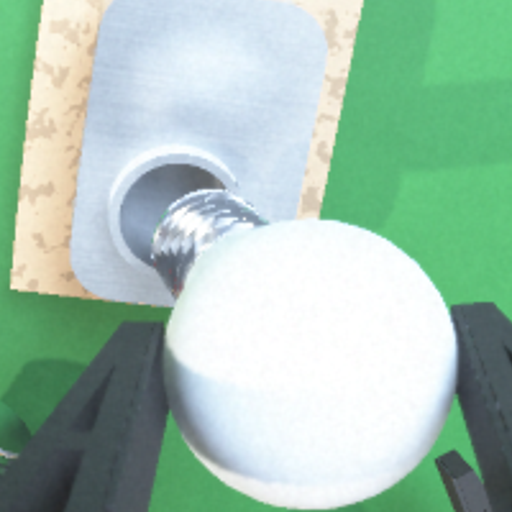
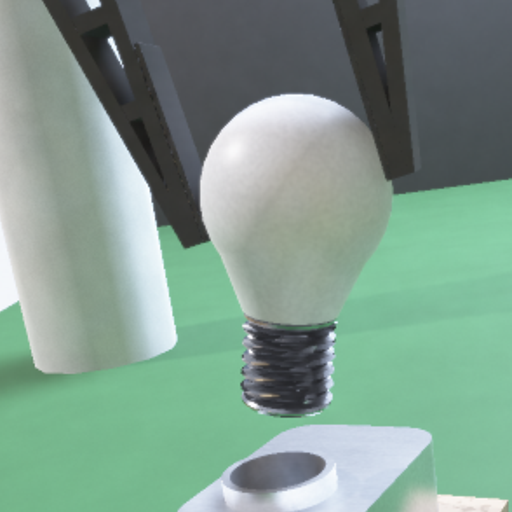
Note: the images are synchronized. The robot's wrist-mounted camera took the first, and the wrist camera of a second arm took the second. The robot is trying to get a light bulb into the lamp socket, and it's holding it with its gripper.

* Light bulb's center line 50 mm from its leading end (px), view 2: (300, 112)
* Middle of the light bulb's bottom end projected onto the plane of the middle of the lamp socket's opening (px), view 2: (295, 467)
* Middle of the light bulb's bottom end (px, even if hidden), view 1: (206, 241)
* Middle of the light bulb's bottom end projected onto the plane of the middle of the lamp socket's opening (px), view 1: (197, 210)
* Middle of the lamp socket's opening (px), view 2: (277, 469)
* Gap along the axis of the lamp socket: 12.9 mm
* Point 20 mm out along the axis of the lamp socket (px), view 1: (189, 272)
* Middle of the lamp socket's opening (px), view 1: (177, 218)
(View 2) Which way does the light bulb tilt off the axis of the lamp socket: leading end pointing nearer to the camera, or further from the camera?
Further
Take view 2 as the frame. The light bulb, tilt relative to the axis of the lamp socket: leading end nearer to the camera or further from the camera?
Further
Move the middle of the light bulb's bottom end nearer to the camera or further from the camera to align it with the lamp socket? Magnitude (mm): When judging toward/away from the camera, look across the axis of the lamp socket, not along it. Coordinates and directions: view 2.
Nearer, 0.1 mm
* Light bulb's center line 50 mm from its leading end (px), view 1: (365, 427)
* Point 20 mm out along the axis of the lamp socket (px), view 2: (261, 366)
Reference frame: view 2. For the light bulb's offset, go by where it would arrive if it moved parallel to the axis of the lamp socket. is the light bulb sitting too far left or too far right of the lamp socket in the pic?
too far right
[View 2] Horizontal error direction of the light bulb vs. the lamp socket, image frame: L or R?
R
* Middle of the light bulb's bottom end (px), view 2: (285, 401)
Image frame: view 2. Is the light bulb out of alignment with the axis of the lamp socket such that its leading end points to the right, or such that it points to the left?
Left
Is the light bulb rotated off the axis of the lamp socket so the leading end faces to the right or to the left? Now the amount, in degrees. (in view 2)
Left, 11 deg
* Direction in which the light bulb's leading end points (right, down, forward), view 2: [-0.06, 0.93, 0.37]
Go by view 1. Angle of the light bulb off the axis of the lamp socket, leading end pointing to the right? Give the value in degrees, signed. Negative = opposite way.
-11
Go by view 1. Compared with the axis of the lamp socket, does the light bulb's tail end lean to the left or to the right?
Right
